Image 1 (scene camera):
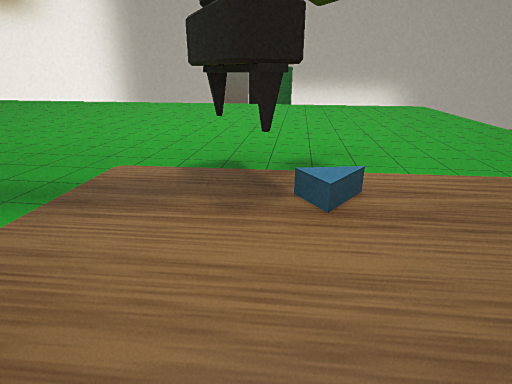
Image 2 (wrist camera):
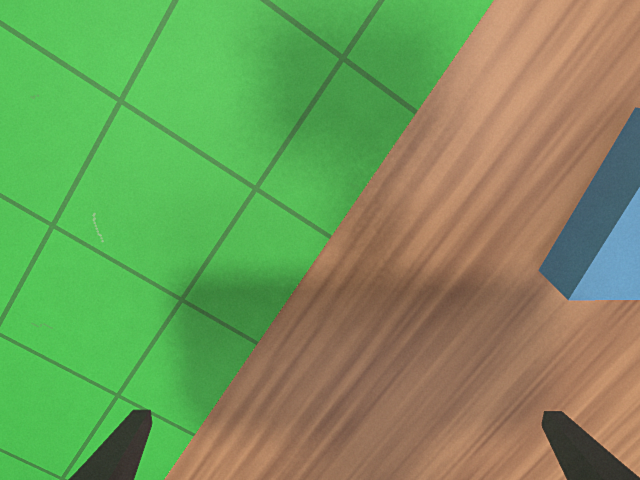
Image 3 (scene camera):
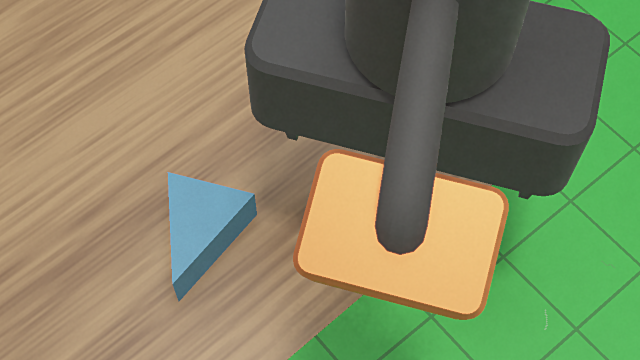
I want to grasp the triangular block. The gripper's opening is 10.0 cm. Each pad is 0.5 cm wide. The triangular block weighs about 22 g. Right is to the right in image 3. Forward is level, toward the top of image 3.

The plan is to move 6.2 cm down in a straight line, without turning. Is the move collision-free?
No.
